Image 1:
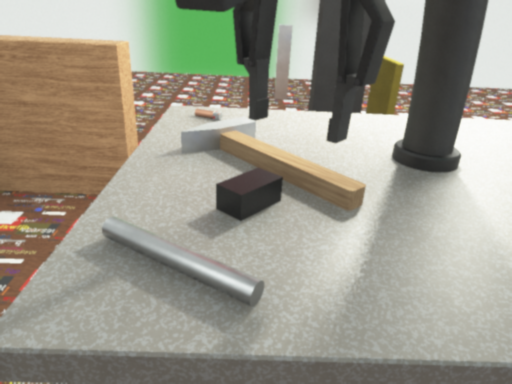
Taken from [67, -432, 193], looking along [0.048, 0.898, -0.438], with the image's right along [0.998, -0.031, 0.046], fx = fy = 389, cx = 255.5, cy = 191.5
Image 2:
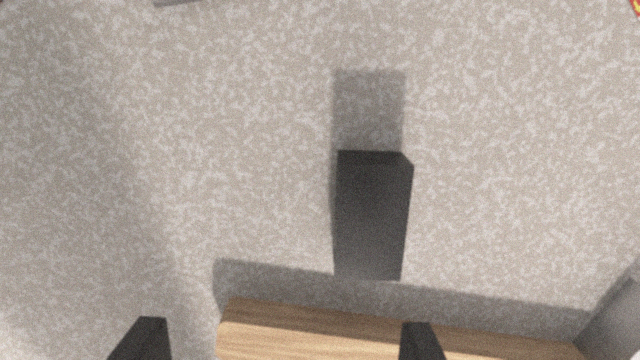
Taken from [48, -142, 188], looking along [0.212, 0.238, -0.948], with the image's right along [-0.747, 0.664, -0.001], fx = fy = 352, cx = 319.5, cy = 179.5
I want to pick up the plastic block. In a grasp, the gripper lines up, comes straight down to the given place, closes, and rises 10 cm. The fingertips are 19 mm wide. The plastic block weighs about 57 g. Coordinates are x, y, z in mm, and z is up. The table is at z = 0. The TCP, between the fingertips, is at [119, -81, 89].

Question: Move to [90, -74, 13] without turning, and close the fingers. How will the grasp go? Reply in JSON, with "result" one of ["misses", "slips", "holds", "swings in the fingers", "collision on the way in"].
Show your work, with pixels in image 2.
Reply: Open fingertips: [271, 214] and [418, 217]
Their height above the table: 13 mm
Way in: clear.
The fingers overlap it by 15 mm from their tips.
Width at the pads: 34 mm
Once gripped, the pads press on it head-on.
Weight: about 57 g
Center of mass: [368, 214], 2 mm horizontally from the middle of where it's gripped
The pads can hold that.
Answer: {"result": "holds"}
